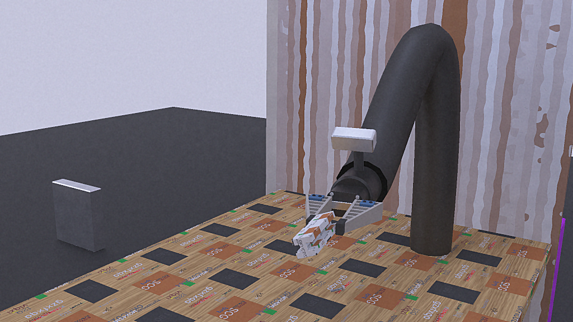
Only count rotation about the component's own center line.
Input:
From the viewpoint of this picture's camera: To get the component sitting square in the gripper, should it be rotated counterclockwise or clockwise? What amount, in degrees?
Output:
21° clockwise
